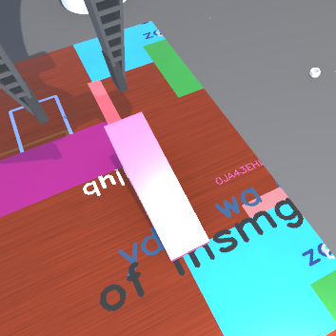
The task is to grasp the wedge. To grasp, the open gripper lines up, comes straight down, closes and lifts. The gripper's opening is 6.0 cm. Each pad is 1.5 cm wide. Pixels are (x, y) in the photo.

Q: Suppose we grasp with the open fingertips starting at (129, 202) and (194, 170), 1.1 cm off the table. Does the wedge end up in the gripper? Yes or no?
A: Yes
